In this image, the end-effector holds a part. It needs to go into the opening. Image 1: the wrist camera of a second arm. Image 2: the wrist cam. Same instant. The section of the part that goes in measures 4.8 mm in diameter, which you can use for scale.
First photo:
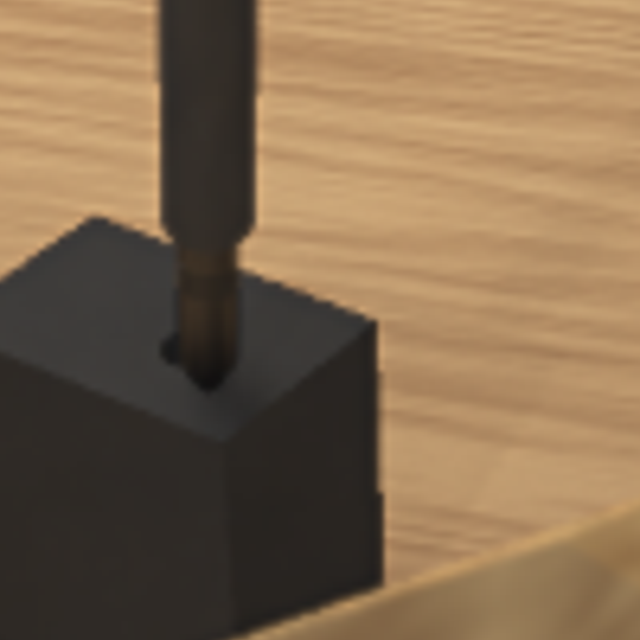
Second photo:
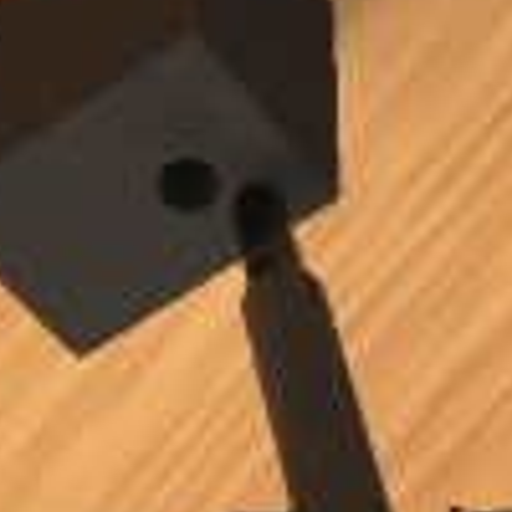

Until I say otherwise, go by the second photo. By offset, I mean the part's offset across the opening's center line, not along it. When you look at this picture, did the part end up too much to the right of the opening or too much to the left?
right

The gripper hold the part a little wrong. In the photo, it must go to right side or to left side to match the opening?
Left side

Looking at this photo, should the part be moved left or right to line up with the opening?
It should be moved left.

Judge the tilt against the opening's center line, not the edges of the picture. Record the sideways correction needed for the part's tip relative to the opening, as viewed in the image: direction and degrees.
Right, 9.3°

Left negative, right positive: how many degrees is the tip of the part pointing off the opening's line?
-9.3°

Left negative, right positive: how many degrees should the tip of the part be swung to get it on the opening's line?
9.3°
